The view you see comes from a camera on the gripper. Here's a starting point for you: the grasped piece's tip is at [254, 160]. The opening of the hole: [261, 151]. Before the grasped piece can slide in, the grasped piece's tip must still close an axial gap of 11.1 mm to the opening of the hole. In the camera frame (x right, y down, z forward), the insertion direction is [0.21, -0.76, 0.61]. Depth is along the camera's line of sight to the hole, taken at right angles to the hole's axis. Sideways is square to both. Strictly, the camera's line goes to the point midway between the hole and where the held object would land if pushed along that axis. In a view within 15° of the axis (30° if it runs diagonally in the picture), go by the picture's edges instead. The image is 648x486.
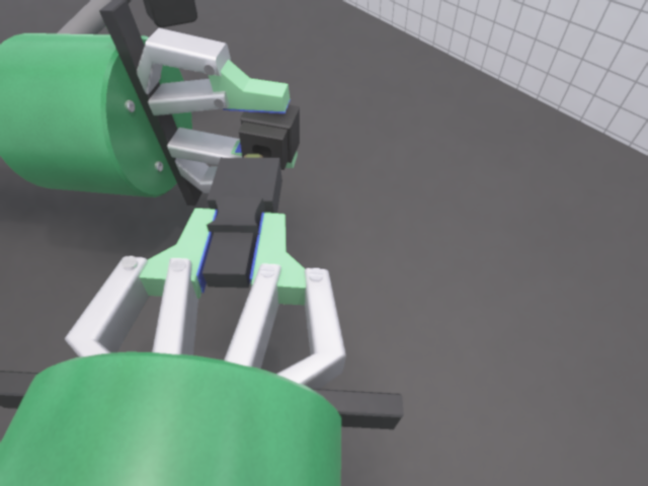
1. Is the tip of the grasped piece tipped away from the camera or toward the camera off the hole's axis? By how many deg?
Away, 6°
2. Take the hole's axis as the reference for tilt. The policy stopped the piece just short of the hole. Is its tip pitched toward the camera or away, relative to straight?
Its tip is pitched away from the camera.
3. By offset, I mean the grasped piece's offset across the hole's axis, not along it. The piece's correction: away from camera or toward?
Away from the camera.
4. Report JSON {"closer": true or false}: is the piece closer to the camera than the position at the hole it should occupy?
{"closer": true}
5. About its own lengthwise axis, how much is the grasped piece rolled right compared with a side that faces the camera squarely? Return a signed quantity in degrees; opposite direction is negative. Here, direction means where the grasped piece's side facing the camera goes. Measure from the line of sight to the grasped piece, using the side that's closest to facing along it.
-19
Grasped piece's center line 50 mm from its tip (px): [232, 253]
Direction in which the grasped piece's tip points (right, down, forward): [0.04, -0.77, 0.64]
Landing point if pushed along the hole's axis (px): [262, 144]
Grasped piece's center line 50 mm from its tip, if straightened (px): [208, 252]
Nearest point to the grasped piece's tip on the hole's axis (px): [253, 167]
